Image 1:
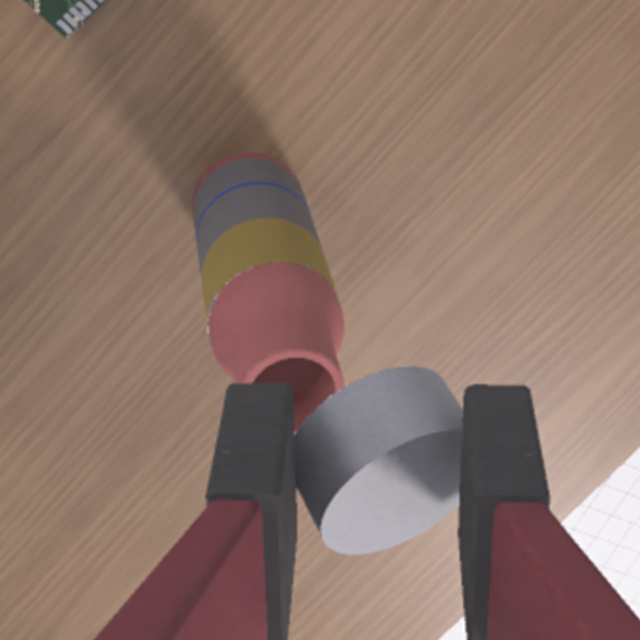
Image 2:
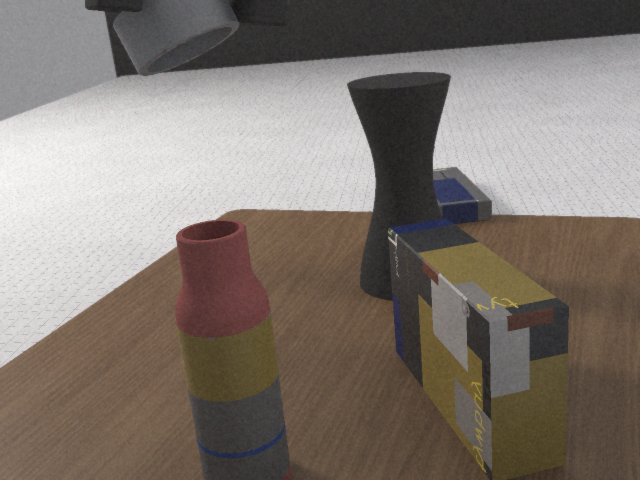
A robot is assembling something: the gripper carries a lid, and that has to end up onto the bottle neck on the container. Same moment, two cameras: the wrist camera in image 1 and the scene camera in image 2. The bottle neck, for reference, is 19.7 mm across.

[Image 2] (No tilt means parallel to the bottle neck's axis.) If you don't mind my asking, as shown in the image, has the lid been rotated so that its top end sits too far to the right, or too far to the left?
Its top end sits 20° too far to the left.
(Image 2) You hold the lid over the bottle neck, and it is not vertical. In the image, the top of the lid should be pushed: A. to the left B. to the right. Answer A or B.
B
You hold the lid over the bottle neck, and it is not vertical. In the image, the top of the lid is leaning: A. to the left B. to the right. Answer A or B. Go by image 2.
A
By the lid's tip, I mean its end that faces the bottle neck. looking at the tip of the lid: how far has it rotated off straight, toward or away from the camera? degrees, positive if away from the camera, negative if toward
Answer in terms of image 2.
-15°
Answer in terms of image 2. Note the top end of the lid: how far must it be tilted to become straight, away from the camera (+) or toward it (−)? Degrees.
-15°
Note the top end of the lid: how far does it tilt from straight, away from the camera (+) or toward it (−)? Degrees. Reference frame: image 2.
15°
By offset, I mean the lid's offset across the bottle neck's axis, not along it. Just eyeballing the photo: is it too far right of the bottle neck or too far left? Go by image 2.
It's too far right.
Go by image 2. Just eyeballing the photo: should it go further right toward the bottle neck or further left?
It should go further left.
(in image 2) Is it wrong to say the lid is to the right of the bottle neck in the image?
No
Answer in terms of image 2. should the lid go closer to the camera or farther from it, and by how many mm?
farther from the camera, 28.5 mm
